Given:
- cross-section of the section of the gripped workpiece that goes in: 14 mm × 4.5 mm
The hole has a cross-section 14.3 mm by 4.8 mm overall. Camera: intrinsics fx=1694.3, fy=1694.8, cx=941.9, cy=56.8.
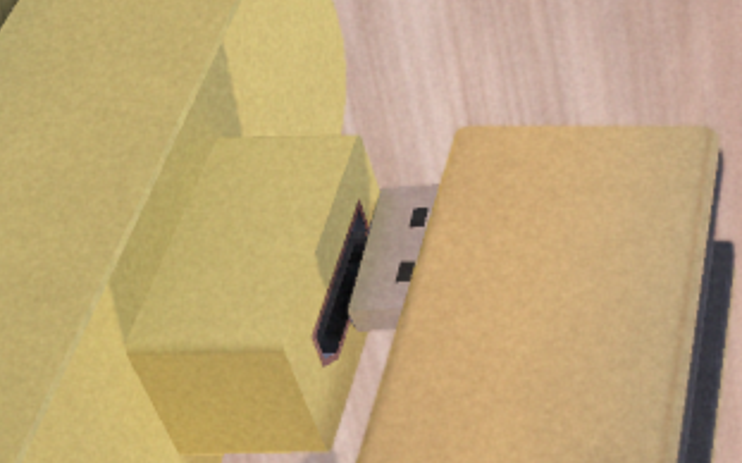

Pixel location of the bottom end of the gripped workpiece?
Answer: (369, 264)

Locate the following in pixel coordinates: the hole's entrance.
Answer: (344, 288)

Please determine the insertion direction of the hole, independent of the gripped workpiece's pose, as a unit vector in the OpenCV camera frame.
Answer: [-1.00, 0.02, 0.00]

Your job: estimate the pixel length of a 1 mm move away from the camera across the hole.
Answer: 4.2

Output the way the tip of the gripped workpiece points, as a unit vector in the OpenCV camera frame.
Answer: [-1.00, 0.07, 0.00]

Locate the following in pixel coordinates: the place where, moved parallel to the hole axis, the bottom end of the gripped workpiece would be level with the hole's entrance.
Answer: (354, 265)

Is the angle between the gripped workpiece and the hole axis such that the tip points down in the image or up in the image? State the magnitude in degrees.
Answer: 3° down

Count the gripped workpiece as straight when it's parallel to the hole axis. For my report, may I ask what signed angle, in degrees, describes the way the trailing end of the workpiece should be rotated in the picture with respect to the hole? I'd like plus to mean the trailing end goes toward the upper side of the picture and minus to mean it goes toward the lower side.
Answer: -3°

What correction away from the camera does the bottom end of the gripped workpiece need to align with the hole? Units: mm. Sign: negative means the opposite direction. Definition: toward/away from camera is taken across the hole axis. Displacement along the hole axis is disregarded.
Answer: -2.2
